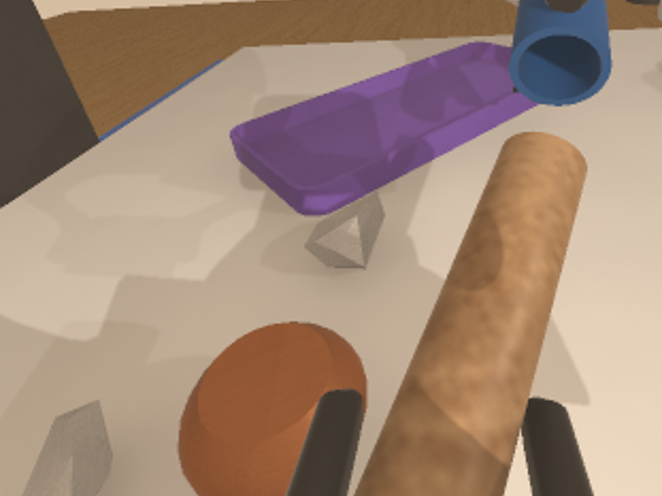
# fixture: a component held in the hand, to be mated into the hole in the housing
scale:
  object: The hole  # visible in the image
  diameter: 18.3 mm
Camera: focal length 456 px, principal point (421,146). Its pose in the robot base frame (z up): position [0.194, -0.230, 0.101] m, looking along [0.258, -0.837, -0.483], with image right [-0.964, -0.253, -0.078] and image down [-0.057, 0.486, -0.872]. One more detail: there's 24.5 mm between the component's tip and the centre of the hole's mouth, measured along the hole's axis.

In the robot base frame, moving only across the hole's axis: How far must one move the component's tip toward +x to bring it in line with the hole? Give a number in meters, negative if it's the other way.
-0.0023

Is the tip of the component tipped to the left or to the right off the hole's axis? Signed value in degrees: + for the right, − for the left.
+11

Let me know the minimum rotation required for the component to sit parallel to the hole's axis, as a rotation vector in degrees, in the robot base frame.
[1, 3, 11]

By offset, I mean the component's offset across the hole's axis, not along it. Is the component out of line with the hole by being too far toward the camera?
No

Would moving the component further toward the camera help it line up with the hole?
Yes

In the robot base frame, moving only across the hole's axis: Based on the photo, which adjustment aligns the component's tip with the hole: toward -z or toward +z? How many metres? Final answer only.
+z, 0.0047 m

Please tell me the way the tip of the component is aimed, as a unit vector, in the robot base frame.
[-0.20, -0.93, 0.30]

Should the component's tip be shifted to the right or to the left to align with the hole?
Right

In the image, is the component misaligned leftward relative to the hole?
Yes
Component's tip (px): (542,162)
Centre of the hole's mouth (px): (558,69)
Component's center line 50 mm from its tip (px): (452,425)
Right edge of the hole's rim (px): (601,69)
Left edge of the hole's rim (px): (517,69)
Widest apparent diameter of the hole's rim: 84 px
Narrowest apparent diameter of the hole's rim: 65 px
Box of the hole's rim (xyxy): [517, 34, 601, 99]
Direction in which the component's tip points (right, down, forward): [0.40, -0.70, 0.59]
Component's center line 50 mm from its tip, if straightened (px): (525,449)
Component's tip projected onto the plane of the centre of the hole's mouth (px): (547,85)
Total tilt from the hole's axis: 11°
